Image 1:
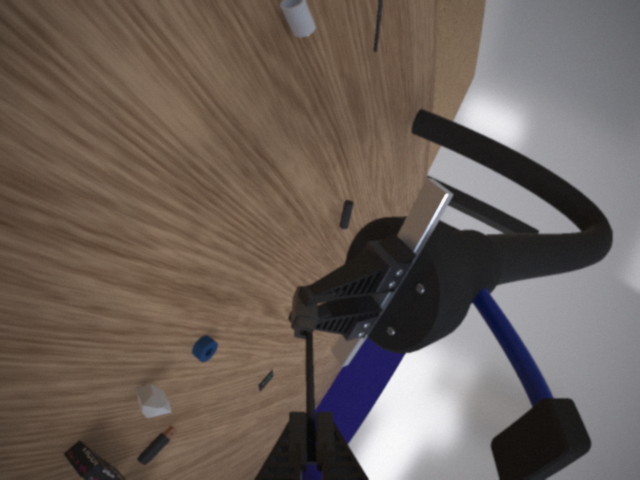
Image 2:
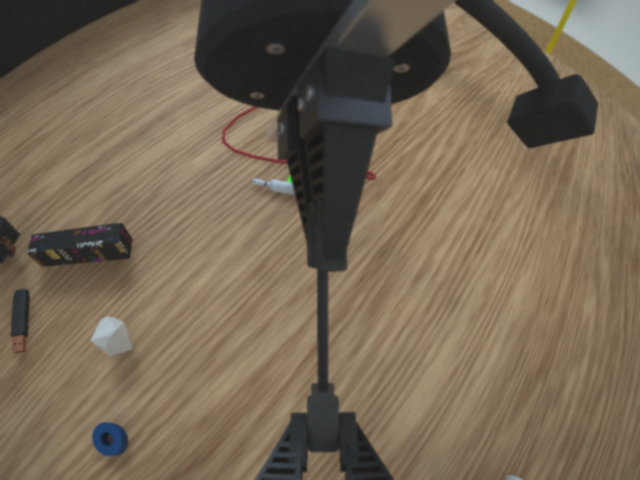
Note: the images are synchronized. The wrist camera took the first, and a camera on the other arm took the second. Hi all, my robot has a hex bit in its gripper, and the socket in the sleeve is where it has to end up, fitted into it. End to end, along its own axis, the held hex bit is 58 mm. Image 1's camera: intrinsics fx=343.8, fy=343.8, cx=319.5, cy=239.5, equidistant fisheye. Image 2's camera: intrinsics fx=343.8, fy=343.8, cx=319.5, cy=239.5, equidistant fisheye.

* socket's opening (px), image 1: (303, 333)
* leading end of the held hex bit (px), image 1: (309, 334)
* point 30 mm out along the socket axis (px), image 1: (303, 392)
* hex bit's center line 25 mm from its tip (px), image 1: (310, 382)
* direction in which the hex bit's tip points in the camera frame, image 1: [-0.04, -0.55, 0.83]
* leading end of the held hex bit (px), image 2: (323, 390)
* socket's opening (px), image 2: (322, 387)
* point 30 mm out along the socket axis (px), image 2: (321, 301)
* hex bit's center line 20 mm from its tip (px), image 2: (322, 333)
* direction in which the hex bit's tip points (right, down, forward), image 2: [0.00, 1.00, 0.05]
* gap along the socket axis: 0.2 mm
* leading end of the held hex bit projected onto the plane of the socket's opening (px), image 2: (323, 390)
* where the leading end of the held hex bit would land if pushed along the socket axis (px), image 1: (309, 334)

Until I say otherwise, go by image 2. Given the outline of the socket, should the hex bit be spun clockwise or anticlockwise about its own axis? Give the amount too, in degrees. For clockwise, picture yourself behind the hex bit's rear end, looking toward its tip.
Unclear from this view: probably between 36° clockwise and 8° clockwise. A closer look or another angle would help.

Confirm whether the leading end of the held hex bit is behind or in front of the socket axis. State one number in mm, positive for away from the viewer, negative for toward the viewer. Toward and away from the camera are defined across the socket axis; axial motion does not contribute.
-2.3

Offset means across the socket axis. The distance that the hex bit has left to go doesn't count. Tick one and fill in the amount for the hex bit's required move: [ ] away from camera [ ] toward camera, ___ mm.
Away from camera, 2.3 mm
